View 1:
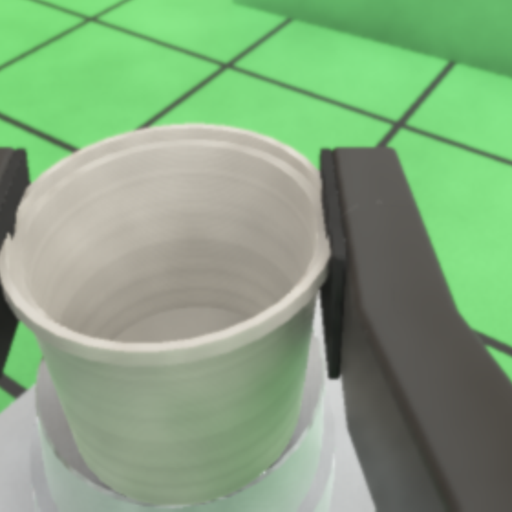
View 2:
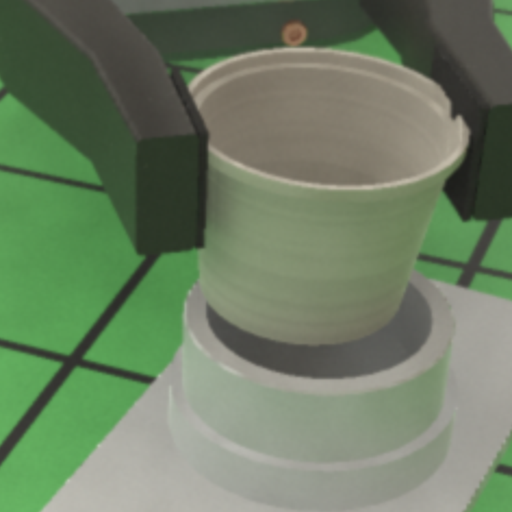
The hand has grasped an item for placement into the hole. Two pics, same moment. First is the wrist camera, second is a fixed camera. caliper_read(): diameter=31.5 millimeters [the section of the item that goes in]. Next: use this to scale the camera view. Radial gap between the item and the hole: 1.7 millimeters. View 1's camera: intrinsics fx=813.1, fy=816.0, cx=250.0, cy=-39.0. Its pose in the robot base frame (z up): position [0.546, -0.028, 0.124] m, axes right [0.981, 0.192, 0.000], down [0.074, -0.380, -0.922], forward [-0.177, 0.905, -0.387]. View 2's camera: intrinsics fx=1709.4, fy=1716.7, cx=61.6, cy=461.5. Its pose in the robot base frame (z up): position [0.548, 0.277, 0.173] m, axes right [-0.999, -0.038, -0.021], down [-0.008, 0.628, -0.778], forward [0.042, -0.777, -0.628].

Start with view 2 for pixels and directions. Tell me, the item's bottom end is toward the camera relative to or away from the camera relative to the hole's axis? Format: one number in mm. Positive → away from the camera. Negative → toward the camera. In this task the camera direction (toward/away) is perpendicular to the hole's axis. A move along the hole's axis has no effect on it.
5.5
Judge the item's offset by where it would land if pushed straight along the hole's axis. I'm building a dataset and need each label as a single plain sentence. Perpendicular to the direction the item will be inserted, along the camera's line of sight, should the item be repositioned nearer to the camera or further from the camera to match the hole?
It should be repositioned nearer to the camera.
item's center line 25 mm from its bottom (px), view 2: (320, 144)
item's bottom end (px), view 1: (187, 393)
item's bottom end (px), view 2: (299, 285)
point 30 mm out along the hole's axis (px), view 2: (333, 138)
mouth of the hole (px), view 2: (318, 312)
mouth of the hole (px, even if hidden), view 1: (181, 362)
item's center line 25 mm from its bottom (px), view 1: (173, 247)
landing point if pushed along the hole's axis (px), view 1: (188, 399)
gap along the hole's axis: 1.2 mm
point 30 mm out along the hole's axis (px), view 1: (174, 194)
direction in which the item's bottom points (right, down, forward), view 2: [-0.03, 0.76, 0.64]
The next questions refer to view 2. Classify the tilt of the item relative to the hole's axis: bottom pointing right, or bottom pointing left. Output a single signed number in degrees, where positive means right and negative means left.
-3
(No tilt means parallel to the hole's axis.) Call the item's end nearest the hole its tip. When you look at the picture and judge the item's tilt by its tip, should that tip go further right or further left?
The tip should go further right.
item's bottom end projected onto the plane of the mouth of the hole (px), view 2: (299, 291)
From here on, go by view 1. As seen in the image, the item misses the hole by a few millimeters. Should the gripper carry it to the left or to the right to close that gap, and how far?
To the left, 0.7 mm
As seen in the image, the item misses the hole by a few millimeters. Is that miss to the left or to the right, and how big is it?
To the right, 0.7 mm
